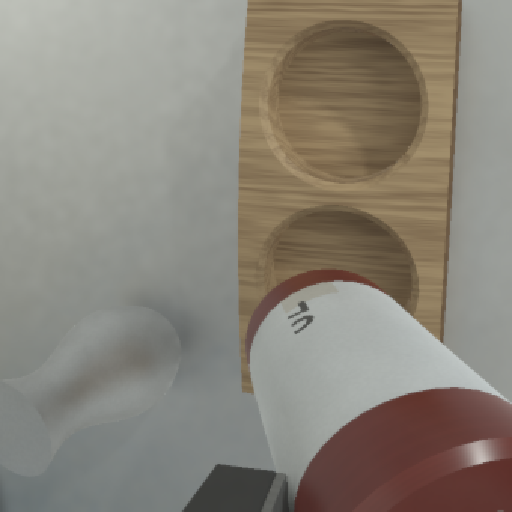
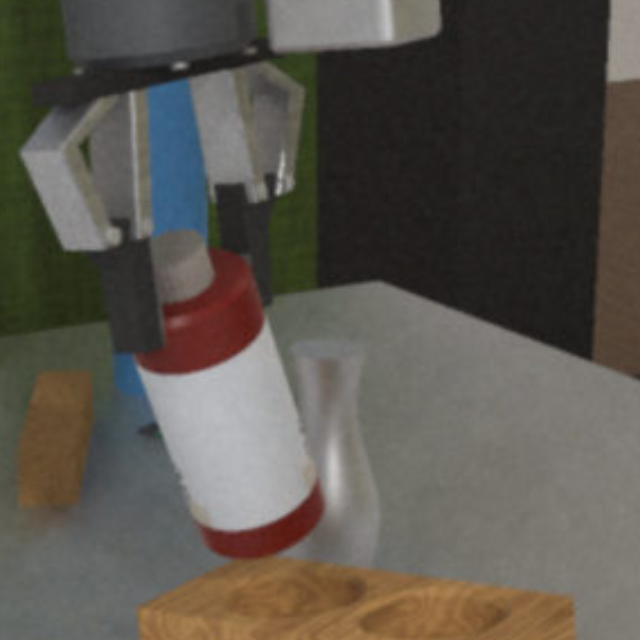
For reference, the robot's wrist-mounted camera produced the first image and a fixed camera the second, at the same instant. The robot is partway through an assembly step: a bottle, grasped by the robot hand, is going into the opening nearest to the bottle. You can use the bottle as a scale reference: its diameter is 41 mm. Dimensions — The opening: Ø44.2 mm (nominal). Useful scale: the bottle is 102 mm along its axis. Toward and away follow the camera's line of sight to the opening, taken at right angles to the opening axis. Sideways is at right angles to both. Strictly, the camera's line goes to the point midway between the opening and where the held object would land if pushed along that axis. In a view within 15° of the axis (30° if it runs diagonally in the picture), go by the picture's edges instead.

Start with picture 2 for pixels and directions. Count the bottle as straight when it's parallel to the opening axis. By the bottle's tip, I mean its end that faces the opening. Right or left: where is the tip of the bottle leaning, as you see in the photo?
right
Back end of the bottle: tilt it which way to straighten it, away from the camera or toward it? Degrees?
Away from the camera, 20°
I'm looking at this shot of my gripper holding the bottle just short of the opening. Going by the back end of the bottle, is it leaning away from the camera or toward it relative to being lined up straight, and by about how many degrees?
Toward the camera, 20°
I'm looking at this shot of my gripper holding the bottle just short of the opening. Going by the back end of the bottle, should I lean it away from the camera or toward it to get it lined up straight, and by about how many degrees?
Away from the camera, 20°
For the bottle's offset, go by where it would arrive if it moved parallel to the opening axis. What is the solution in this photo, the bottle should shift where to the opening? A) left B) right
B
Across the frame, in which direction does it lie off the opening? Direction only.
left
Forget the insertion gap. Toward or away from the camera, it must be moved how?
Toward the camera
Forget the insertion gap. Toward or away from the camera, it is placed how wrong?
Too far away from the camera
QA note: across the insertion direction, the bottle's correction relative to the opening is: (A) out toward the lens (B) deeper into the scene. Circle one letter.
A
